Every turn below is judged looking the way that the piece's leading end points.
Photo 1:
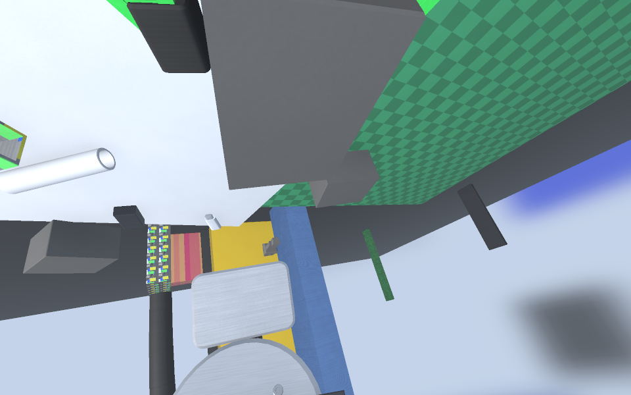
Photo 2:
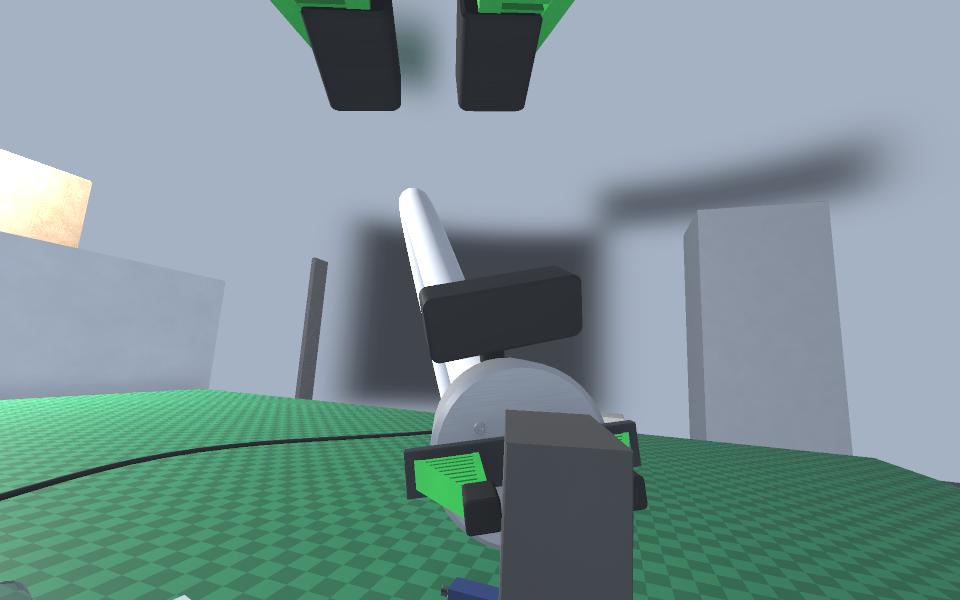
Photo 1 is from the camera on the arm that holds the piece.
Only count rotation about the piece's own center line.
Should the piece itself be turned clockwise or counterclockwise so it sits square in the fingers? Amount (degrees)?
9 deg clockwise
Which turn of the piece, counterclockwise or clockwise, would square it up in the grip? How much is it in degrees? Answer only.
9 deg clockwise
